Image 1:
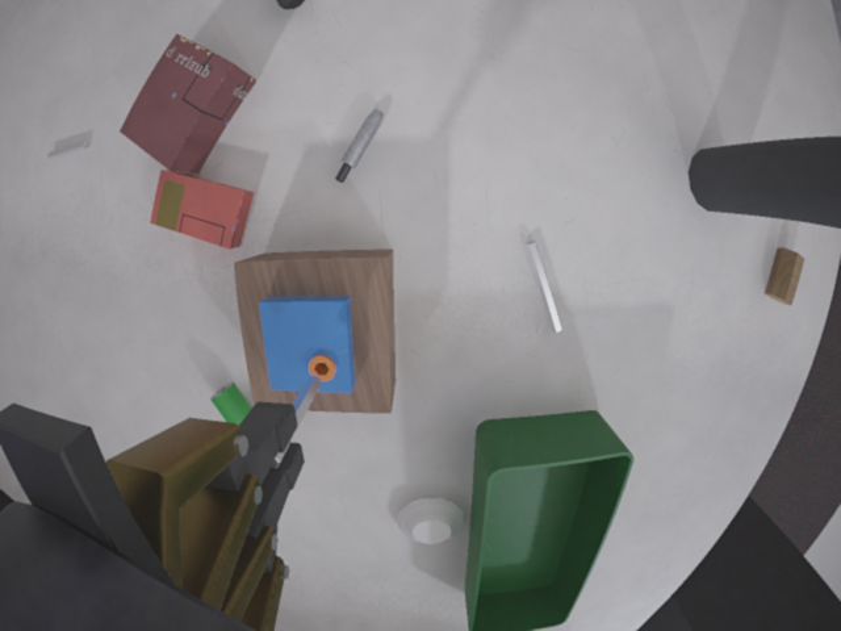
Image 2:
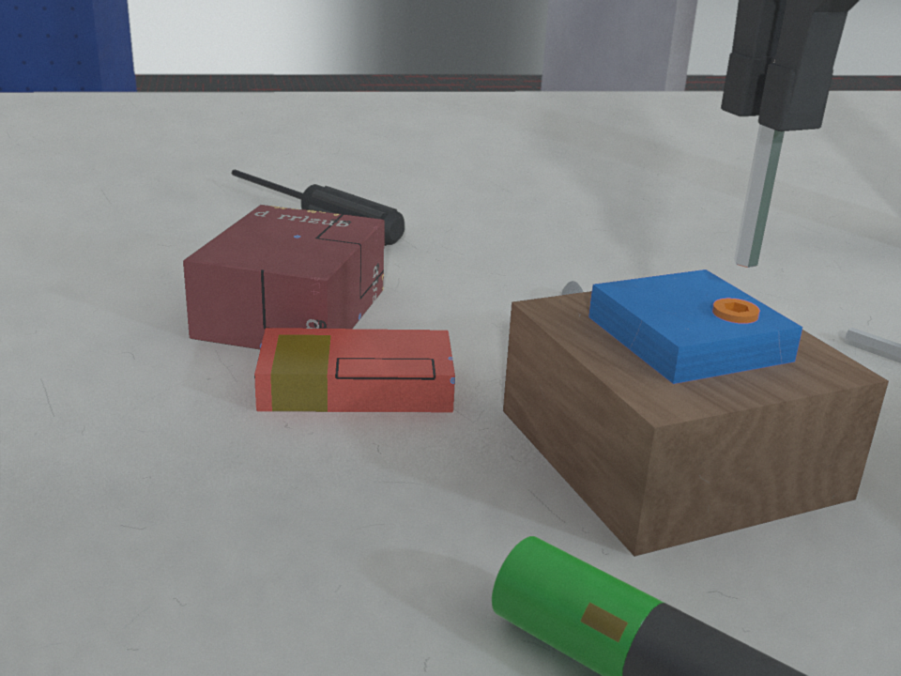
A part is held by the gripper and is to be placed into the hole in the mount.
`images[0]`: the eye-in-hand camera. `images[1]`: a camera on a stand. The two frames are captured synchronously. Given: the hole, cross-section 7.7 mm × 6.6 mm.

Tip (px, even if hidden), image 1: (314, 381)
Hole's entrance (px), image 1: (321, 369)
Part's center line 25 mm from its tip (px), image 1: (298, 409)
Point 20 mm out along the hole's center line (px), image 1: (310, 388)
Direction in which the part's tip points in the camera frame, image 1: [0.00, -0.28, 0.96]
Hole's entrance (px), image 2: (736, 307)
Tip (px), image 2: (745, 263)
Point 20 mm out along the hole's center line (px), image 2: (748, 242)
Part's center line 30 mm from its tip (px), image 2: (765, 161)
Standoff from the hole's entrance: 13.6 mm
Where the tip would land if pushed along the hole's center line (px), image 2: (737, 307)
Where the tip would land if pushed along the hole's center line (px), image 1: (322, 369)
